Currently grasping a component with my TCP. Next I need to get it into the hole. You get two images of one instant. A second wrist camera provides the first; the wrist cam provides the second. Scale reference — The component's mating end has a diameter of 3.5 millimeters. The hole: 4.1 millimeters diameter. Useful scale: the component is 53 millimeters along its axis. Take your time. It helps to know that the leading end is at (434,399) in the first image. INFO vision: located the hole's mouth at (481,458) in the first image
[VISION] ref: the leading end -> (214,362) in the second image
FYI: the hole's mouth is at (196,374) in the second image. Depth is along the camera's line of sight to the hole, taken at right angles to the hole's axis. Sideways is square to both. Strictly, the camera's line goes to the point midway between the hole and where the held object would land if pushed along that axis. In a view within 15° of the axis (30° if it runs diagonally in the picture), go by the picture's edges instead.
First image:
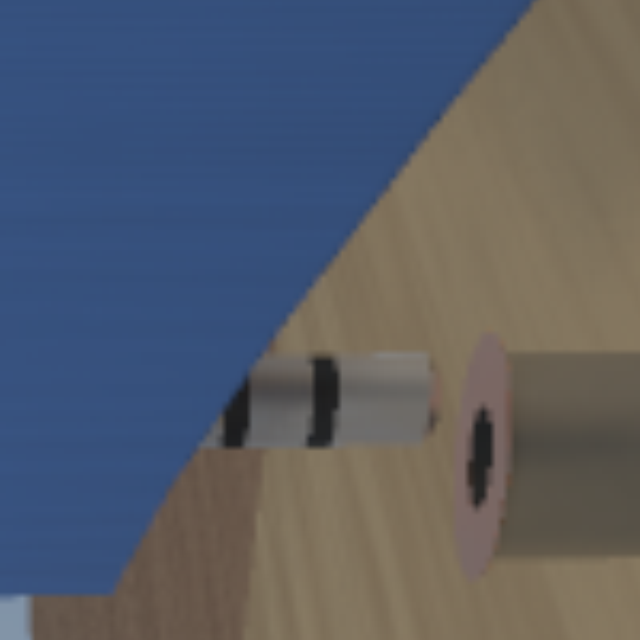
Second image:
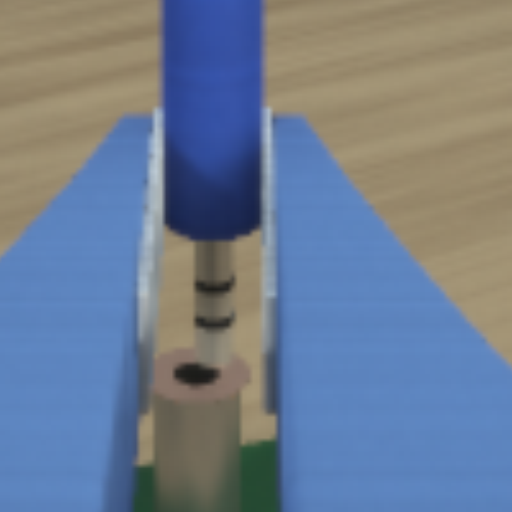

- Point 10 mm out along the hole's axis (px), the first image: (238,461)
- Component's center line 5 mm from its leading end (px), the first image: (311,400)
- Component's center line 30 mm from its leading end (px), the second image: (212,46)
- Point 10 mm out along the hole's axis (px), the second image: (195,274)
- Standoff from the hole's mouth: 2.3 mm
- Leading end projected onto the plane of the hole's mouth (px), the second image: (214,384)
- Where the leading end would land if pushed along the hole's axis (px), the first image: (489,398)
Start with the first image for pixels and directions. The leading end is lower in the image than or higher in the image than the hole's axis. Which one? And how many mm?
Higher, 2.3 mm
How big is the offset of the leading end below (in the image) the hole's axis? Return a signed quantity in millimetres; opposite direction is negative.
-2.3
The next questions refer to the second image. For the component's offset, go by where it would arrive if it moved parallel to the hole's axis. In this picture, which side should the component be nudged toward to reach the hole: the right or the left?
It should be nudged toward the left.
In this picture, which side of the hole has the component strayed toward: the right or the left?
It has strayed toward the right.
